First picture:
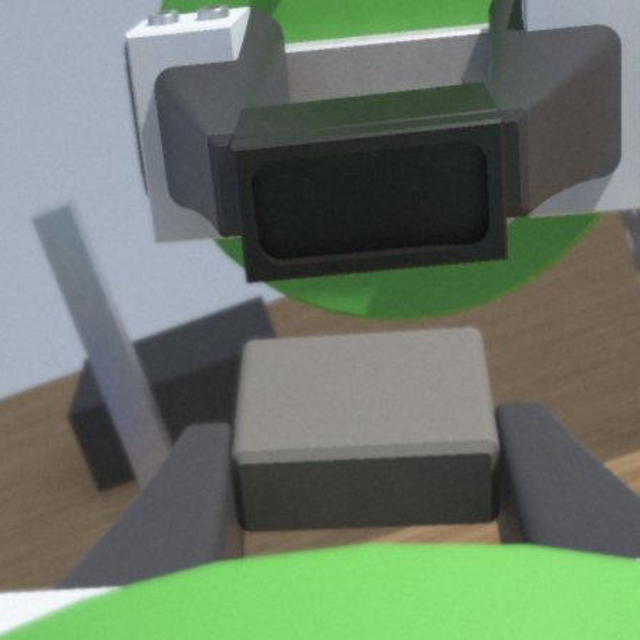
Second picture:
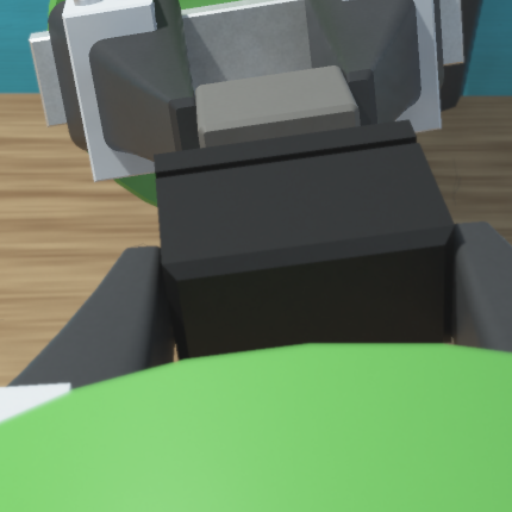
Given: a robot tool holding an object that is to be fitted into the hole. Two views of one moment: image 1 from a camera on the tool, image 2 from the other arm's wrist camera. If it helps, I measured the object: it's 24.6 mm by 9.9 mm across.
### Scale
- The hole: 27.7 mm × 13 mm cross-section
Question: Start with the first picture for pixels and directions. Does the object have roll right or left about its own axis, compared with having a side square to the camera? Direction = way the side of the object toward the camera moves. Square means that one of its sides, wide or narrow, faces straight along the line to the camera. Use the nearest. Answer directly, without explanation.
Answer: left

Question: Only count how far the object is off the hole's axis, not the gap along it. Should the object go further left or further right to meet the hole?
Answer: right

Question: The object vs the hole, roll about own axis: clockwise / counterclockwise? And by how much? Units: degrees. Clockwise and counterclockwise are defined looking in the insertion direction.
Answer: 1° clockwise

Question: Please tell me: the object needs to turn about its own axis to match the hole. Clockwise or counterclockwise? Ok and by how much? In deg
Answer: 1° counterclockwise

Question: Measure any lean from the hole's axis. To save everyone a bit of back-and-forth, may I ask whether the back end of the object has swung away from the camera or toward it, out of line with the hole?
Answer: Away

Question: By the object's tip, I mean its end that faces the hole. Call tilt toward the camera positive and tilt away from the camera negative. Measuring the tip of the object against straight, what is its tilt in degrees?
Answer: +11°

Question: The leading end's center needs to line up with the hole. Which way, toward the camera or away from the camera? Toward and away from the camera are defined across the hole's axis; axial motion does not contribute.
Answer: toward

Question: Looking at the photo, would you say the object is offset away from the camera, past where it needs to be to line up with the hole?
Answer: Yes
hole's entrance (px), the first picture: (370, 204)
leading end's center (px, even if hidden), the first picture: (362, 369)
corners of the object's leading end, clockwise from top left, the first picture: (250, 342), (473, 329), (474, 395), (258, 406)
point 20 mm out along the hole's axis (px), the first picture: (375, 255)
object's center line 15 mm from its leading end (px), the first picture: (364, 455)
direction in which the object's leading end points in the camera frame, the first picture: [0.10, -0.58, 0.81]
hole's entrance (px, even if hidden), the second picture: (285, 191)
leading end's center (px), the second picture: (281, 146)
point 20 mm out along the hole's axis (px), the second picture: (266, 112)
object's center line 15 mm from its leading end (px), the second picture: (273, 113)
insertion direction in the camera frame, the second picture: [0.05, 0.59, -0.81]
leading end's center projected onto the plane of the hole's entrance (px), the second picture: (307, 251)
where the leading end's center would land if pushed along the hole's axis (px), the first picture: (358, 287)
